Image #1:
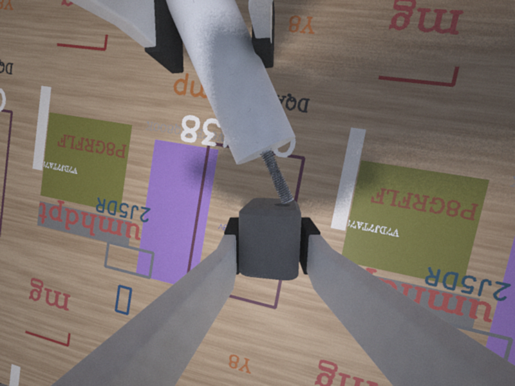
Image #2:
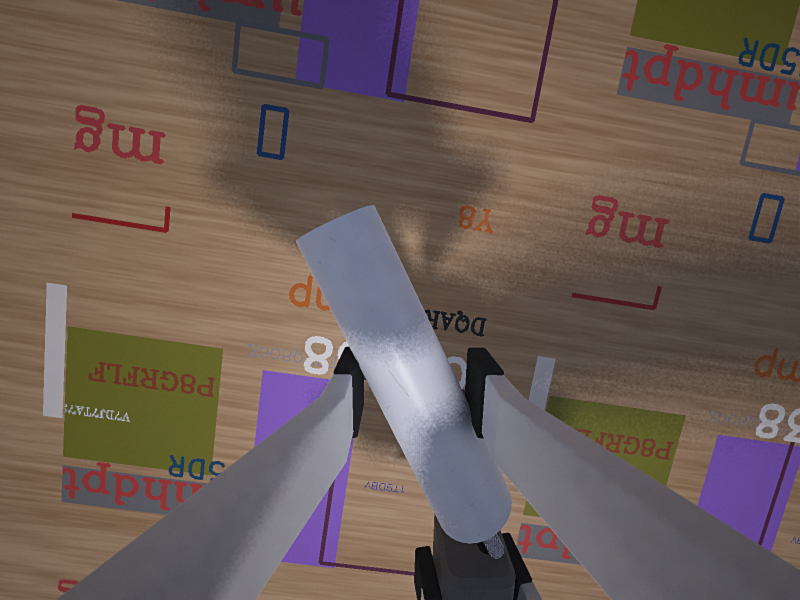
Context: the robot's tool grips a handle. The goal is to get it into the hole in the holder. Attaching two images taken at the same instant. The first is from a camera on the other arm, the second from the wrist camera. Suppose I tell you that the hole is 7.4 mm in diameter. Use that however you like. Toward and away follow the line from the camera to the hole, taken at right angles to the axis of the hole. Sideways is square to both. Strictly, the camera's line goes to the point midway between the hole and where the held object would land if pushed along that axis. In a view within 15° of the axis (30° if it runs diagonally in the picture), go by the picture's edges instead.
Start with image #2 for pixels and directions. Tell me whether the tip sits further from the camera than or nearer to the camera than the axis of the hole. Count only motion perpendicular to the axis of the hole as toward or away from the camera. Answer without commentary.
nearer
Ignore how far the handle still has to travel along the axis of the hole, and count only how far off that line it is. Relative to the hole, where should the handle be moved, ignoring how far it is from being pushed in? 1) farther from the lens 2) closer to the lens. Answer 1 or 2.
1
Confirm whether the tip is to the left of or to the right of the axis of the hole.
right
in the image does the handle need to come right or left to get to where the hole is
left
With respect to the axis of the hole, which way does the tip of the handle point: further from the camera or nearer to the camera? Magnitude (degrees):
11.1° further
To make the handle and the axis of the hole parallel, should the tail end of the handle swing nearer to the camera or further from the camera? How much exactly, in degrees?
11.1° further
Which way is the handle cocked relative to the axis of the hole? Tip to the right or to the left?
right
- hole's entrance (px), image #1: [282, 204]
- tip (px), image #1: [287, 201]
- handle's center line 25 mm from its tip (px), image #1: [264, 148]
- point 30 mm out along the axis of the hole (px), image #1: [284, 137]
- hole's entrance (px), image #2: [486, 544]
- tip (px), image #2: [496, 550]
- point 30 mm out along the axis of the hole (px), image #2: [492, 477]
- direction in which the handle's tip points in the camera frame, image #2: [0.42, 0.88, 0.21]
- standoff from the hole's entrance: 2.4 mm
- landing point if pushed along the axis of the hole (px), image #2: [496, 555]
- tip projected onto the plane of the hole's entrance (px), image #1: [287, 206]
